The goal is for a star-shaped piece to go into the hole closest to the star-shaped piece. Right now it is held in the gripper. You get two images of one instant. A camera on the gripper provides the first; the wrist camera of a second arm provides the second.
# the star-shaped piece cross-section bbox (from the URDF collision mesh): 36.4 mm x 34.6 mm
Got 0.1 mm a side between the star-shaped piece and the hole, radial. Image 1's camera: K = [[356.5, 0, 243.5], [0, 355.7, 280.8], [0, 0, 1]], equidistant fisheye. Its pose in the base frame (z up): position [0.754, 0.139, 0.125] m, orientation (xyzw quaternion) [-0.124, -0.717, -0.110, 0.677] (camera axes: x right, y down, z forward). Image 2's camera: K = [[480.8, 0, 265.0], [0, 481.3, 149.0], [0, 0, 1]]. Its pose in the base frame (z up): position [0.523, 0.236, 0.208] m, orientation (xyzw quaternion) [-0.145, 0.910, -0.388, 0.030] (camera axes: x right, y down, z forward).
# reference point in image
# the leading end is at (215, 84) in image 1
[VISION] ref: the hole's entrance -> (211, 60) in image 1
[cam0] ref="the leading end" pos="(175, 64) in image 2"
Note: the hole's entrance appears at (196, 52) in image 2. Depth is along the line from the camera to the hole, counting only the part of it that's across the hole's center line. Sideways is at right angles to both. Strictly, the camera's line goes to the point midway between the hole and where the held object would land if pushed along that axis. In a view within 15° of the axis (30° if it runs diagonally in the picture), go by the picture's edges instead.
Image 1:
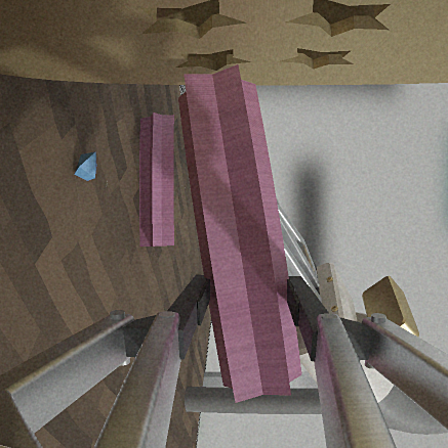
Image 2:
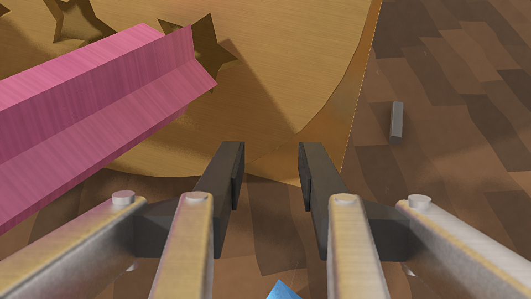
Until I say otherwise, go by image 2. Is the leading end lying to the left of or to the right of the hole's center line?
Left

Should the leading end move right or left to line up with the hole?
Right

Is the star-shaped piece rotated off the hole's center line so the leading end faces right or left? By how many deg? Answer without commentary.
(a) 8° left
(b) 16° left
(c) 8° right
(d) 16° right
d

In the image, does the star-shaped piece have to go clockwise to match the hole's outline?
No.

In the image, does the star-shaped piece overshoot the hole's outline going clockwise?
Yes.

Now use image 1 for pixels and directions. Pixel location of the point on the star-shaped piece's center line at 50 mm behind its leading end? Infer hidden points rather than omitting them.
(231, 189)

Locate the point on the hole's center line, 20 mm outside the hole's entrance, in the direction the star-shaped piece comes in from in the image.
(212, 101)

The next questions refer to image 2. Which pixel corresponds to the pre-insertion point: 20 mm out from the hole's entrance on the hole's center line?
(175, 81)

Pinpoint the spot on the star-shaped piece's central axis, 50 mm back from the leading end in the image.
(66, 123)

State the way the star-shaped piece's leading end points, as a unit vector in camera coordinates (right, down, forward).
[0.50, -0.47, 0.73]

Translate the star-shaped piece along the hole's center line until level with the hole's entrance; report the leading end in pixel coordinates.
(189, 47)

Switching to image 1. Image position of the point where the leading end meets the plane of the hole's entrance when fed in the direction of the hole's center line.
(214, 58)

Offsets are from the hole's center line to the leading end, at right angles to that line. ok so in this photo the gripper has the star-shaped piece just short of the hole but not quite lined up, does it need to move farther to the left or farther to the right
farther to the left
